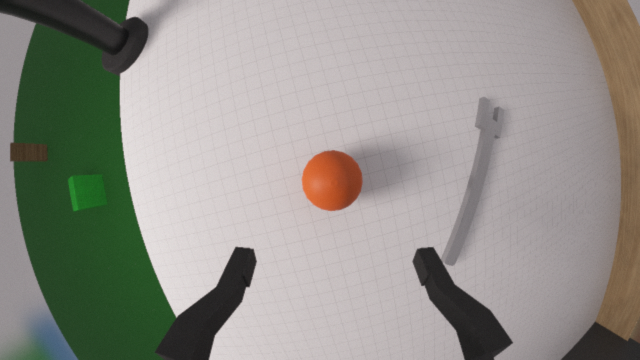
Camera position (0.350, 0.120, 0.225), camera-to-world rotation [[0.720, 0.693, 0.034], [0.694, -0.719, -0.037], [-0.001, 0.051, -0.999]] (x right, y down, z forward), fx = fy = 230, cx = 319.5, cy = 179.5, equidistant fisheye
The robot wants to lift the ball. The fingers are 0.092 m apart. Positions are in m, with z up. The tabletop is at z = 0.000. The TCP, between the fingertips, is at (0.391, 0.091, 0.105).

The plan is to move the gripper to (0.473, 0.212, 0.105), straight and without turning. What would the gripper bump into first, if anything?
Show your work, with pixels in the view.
Path of the gripper's tip: (336, 257) to (527, 197)
Height above the table: 0.105 m to 0.105 m
Nothing is in the way.
Answer: Nothing
